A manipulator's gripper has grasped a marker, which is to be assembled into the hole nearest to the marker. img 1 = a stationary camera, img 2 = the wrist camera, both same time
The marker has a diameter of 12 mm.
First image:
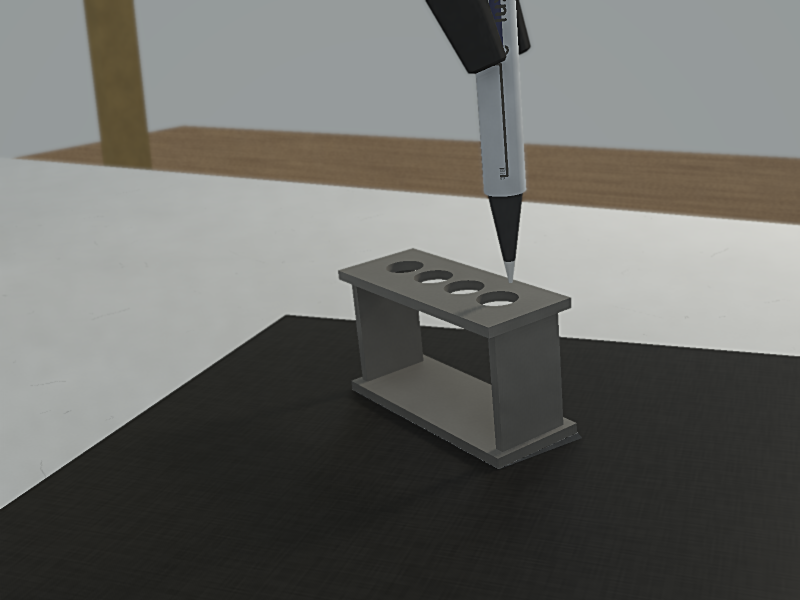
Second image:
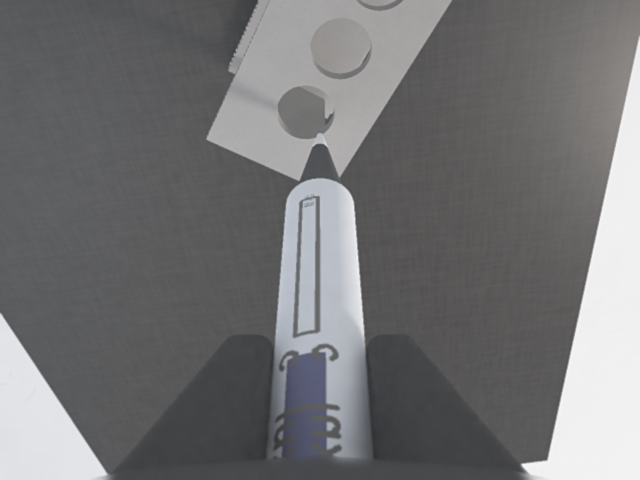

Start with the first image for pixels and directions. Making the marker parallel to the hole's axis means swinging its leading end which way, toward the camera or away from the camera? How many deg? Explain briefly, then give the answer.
If it were straight, the marker would be seen about 71° from end-on
It's seen about 71° from end-on
Its back end leans 71 - 71 = 0°
=> 0°
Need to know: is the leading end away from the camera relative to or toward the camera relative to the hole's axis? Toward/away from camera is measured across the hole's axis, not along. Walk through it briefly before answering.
The first image: leading end at (510, 282), hole at (497, 298)
The second image: leading end at (319, 135), hole at (305, 113)
Let g be the gap along the axis, d the offset away from the first image's camera, and s the offset to the right in the first image
s ≈ 4.2 mm
In the first image it looks 4.4 mm out along the axis: 0.94 g + 0.34 d = 4.4
In the second image it looks 3.3 mm across the axis (right is positive): 0.9 d + 0.44 s = 3.3
Solving: g = 4.1 mm, d = 1.6 mm
=> away
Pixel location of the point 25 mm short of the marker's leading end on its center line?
(505, 199)
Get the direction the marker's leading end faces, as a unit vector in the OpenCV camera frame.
[0.10, 0.94, 0.33]
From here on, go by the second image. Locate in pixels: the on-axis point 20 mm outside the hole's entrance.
(303, 159)
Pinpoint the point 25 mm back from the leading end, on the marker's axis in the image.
(319, 200)
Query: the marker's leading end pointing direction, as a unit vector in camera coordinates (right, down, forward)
[0.00, -0.60, 0.80]
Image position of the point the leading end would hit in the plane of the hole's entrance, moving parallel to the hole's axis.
(319, 126)
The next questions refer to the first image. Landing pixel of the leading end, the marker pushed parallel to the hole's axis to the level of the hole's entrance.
(511, 295)
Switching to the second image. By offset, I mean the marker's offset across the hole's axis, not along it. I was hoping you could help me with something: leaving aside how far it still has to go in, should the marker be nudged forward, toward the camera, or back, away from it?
forward
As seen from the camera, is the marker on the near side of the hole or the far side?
far
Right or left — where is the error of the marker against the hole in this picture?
Right
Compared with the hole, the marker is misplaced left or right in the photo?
Right
